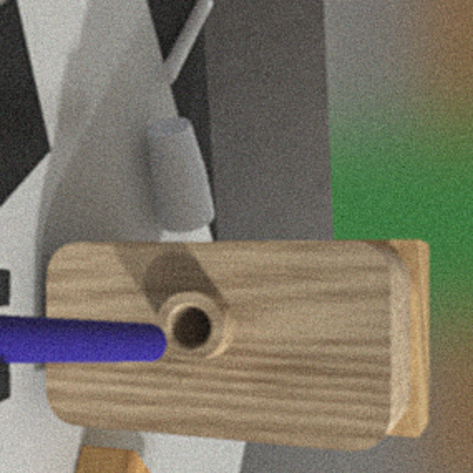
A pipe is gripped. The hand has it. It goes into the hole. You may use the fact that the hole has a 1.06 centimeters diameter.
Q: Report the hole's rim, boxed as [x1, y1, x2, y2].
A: [169, 306, 209, 346]

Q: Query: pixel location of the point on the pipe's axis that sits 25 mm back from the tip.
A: (95, 341)

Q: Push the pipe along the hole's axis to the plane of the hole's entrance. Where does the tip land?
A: (178, 337)

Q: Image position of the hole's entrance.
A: (189, 326)

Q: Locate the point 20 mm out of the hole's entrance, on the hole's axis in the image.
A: (164, 329)

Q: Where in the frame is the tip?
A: (149, 342)

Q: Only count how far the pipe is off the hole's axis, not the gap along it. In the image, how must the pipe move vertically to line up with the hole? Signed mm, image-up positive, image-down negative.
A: +2.6 mm

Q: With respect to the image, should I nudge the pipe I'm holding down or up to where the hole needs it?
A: up

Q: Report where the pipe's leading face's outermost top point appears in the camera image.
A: (146, 323)

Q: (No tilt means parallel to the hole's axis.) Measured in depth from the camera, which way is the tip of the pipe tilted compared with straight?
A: Toward the camera

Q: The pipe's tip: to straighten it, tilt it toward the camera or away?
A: Away, by 8°.

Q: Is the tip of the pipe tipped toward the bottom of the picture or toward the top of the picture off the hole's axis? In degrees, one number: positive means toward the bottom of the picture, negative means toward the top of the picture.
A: +5

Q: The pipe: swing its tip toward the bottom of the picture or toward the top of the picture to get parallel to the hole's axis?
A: up

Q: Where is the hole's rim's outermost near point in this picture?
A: (209, 323)

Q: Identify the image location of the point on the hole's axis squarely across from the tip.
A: (160, 329)

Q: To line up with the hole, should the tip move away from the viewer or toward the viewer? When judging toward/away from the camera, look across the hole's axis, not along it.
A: toward

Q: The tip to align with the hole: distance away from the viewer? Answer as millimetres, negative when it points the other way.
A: -3.4
